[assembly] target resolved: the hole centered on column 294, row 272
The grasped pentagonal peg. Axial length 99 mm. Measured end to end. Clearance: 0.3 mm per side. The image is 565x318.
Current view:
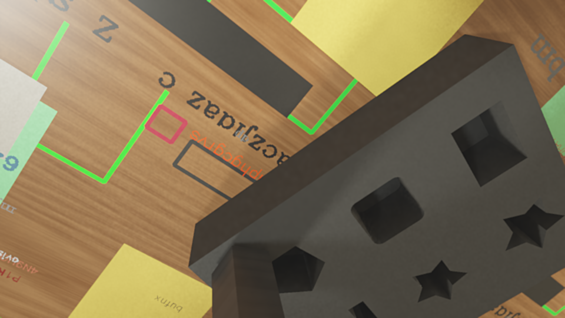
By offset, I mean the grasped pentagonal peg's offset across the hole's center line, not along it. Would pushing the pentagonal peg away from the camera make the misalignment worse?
No

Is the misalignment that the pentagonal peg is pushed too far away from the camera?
No

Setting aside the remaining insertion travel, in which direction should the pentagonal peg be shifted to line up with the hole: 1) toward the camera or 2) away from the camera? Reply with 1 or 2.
2

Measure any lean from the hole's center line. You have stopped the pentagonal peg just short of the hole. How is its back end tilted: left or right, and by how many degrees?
Right, 4°

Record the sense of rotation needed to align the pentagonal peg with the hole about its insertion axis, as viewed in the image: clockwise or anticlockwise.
clockwise

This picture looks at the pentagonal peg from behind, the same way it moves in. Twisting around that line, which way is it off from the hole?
Counterclockwise.

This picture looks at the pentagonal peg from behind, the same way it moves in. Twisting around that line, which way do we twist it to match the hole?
Clockwise.

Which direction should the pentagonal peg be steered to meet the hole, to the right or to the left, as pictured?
It should be steered to the right.
